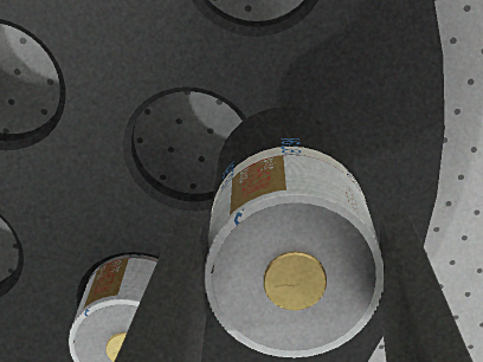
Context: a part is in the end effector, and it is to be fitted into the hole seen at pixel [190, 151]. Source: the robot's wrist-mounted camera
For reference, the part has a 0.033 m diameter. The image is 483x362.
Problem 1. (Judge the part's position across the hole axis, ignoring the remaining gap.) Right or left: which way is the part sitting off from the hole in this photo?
right
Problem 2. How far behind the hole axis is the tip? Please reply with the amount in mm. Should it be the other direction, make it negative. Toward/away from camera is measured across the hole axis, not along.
-13.0
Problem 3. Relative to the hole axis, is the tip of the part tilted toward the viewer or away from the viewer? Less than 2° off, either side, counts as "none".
away
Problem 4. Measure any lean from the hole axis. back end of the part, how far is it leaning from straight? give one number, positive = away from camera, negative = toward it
-7°
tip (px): [285, 173]
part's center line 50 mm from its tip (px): [292, 255]
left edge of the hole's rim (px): [130, 142]
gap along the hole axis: 33.6 mm
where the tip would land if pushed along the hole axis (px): [286, 121]
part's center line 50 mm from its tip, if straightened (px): [283, 281]
